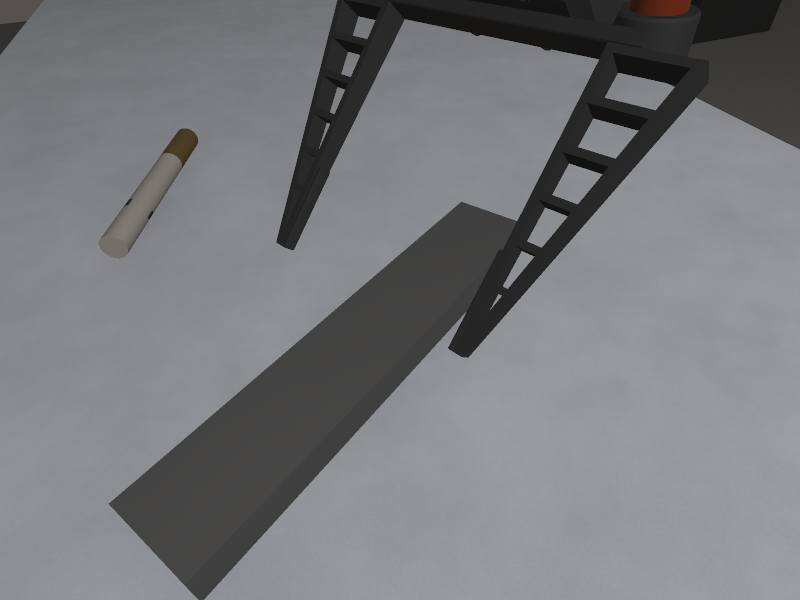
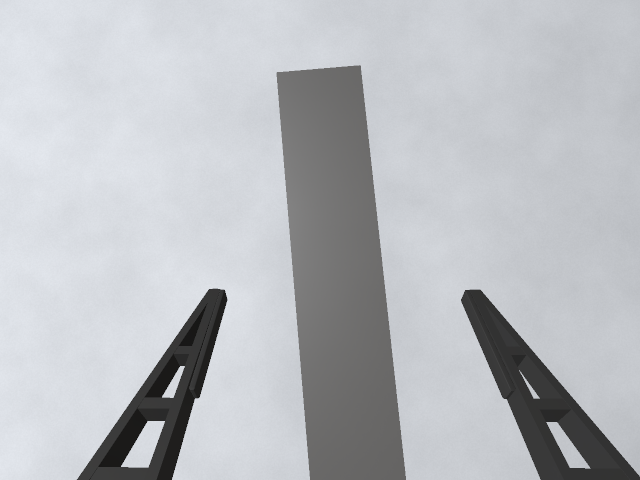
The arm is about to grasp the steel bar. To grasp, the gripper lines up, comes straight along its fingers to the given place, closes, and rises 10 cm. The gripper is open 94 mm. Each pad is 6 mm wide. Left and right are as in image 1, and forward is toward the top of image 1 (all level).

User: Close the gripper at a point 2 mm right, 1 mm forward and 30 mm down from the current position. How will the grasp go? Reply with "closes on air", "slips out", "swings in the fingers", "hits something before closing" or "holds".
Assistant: holds
